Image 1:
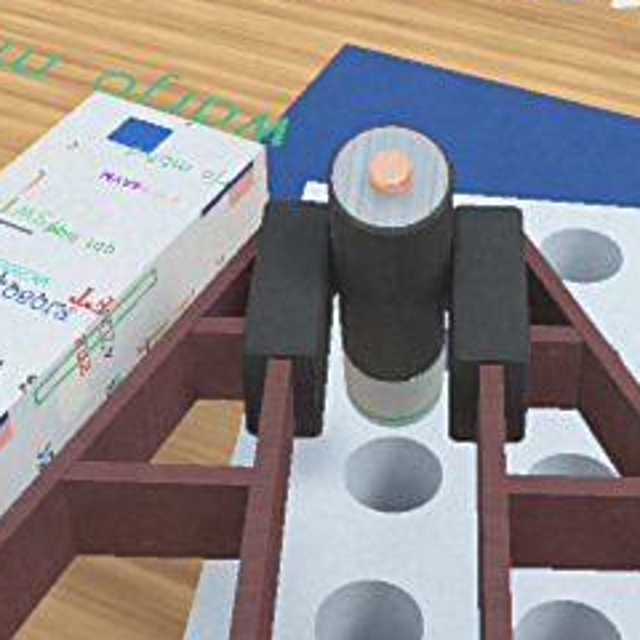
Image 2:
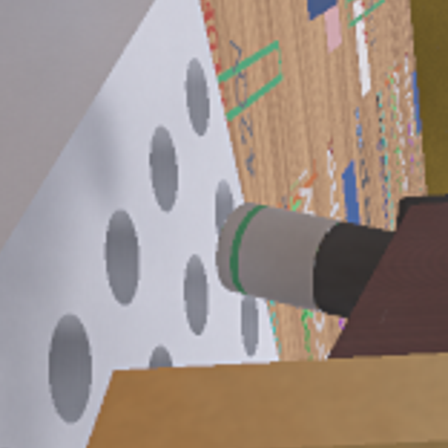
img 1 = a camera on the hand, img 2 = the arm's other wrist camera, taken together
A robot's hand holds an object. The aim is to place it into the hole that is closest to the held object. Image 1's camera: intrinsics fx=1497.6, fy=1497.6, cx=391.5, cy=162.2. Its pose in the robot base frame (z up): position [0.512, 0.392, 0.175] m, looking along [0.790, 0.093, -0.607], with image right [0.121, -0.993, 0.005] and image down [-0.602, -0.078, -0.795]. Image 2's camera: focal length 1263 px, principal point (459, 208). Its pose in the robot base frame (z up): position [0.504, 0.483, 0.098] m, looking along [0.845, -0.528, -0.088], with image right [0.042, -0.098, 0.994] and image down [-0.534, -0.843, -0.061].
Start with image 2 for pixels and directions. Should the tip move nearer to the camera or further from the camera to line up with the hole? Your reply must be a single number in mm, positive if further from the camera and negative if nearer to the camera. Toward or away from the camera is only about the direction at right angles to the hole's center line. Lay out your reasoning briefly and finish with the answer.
Image 2: tip at (239, 246), hole at (123, 257)
Image 1: tip at (394, 382), hole at (393, 473)
Let g be the gap along the axis, d the offset away from image 2's camera, and s the offset downward in image 2
s ≈ -0.4 mm
In image 2 it looks 13.1 mm out along the axis: 0.94 g + 0.34 d = 13.1
In image 1 it looks 0.0 mm across the axis (right is positive): 0.64 d + 0.77 s = 0.0
Solving: g = 13.8 mm, d = 0.5 mm
Answer: -0.5

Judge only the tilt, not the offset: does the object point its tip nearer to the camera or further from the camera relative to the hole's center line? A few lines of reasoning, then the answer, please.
If it were straight, the object would be seen about 75° from end-on
It's seen about 58° from end-on
Its rear end leans 75 - 58 = 17° nearer to the camera, so its tip points further from the camera
Answer: further

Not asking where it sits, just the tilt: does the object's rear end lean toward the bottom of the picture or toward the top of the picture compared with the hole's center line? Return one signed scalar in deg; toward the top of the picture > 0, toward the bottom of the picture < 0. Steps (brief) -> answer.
Tip at (239, 246)
10 mm back along its center line: (314, 262)
If it were straight, that would be at (324, 241)
The difference has a component of 20.5 px toward the bottom of the picture
At about 8.83 px/mm, that's 20.5 / 8.83 = 2.3 mm
Its rear end leans asin(2.3 / 10) = 13° that way, so its tip points toward the top of the picture
Answer: -13
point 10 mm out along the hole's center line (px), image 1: (393, 411)
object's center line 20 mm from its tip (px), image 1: (392, 302)
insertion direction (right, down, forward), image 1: [-0.01, 0.80, 0.61]
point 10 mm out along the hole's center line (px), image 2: (207, 252)
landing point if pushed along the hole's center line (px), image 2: (124, 253)
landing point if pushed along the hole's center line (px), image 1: (393, 468)
